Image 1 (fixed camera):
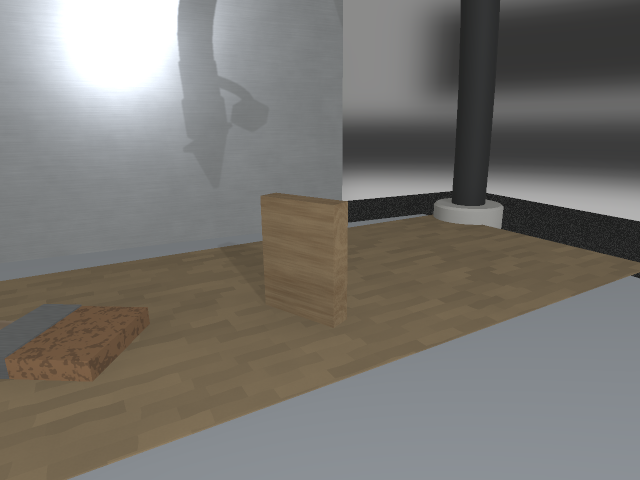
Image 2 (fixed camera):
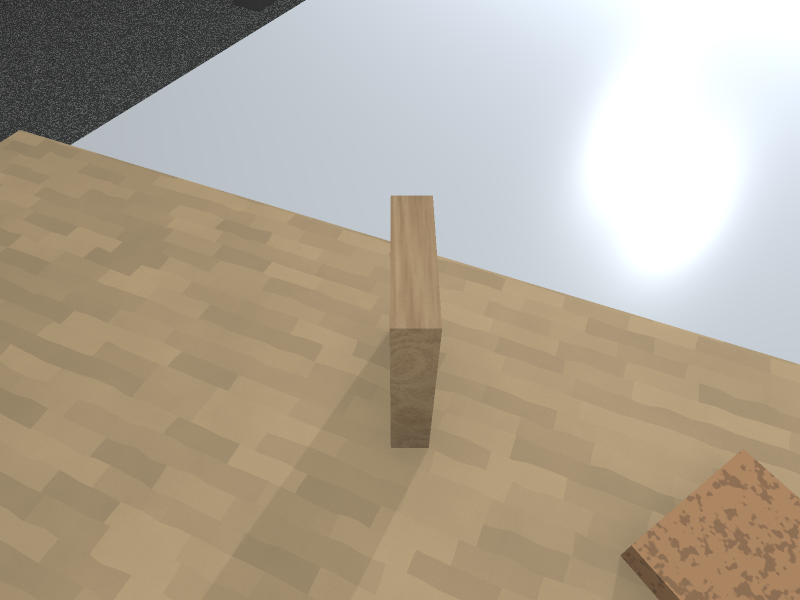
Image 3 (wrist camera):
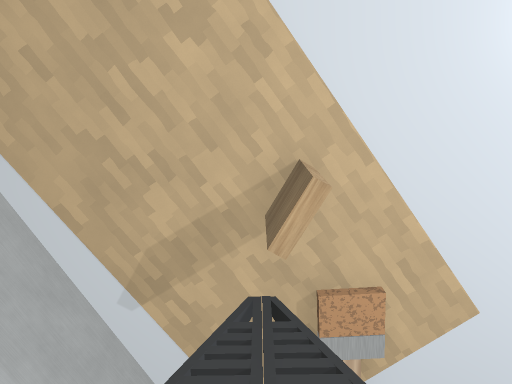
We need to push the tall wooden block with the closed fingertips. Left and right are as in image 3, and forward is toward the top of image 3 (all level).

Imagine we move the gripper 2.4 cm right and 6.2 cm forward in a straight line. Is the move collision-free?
Yes.
